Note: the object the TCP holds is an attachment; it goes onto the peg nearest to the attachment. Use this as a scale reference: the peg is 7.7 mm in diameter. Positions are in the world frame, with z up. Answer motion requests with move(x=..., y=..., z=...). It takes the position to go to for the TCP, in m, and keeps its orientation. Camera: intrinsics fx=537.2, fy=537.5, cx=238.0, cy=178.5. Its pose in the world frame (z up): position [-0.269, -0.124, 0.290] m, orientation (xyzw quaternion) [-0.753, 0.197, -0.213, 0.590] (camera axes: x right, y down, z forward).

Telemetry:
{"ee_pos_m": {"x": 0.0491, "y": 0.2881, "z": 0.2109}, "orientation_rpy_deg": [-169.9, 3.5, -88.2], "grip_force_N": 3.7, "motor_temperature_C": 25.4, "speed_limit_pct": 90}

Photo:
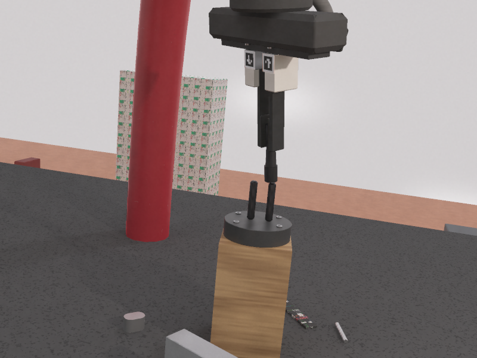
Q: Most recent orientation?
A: [-169.9, 3.5, -88.2]

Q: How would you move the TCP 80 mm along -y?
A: move(x=0.0491, y=0.2081, z=0.2109)
